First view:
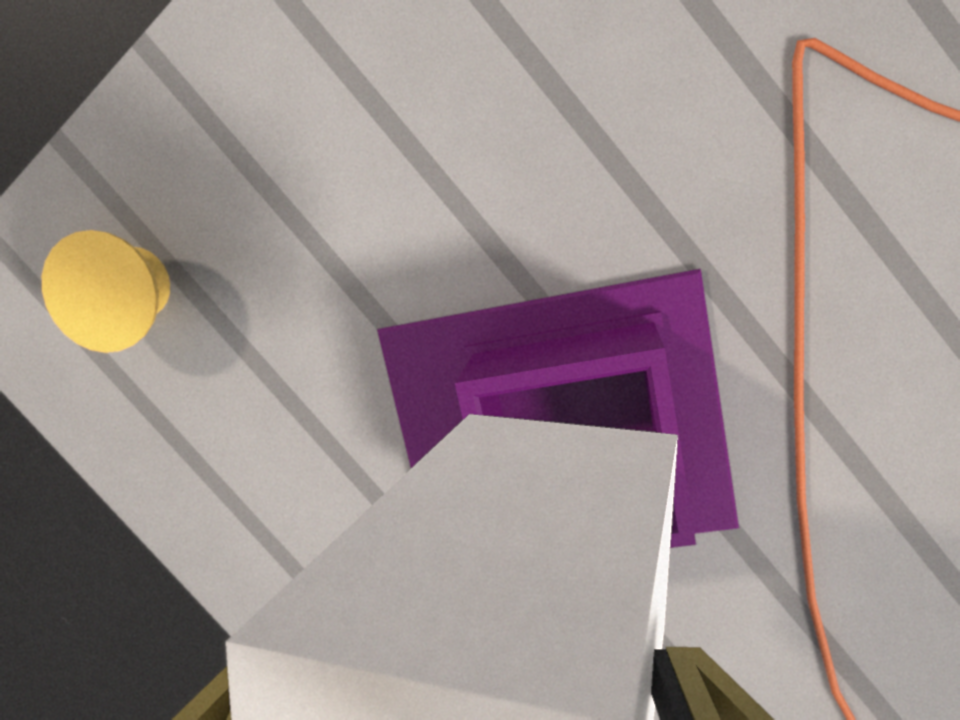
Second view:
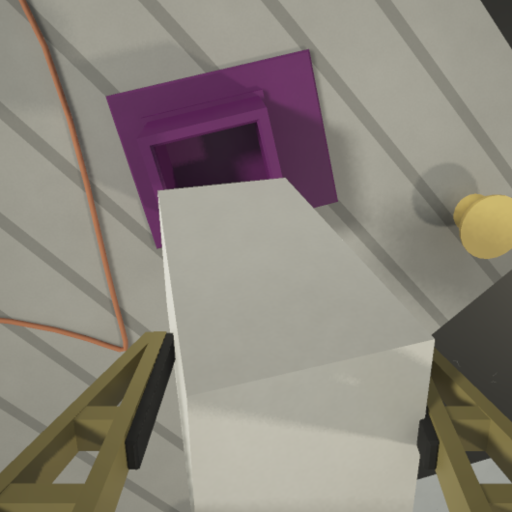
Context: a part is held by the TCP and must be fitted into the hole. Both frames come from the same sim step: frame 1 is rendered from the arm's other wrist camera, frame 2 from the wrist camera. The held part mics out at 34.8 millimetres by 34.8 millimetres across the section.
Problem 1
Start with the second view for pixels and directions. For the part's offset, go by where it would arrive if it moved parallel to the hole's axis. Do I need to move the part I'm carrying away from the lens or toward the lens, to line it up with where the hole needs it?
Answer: I need to move it toward the lens.
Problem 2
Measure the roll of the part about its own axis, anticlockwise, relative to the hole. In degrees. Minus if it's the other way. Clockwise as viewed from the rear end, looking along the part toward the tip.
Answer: -12.2
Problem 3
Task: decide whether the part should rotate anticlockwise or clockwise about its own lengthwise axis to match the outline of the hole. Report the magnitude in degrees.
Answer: 12.2° anticlockwise
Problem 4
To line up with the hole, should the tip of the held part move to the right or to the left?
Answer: Left
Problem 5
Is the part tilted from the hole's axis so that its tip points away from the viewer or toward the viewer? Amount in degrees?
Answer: 1.3° toward
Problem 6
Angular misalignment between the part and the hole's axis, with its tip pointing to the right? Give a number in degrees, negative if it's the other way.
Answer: -8.8
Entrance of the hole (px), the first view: (576, 464)
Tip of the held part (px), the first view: (565, 521)
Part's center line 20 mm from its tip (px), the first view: (540, 577)
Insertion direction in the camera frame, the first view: [0.15, -0.24, 0.96]
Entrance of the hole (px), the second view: (218, 183)
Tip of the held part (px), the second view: (226, 241)
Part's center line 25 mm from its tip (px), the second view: (246, 290)
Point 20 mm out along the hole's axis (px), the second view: (220, 204)
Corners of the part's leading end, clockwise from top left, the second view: (157, 190), (285, 177), (284, 285), (167, 305)
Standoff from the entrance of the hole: 37 mm
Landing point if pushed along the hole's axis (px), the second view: (222, 194)
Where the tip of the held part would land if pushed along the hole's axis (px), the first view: (571, 444)
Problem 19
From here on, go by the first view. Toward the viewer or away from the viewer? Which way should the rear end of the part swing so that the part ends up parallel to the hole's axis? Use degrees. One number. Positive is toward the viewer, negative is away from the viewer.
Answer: -1.0
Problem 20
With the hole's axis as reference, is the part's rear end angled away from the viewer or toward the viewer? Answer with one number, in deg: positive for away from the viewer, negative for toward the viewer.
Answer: -1.0
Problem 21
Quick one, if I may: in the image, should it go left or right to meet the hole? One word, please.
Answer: right
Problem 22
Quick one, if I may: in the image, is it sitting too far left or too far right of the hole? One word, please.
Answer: left
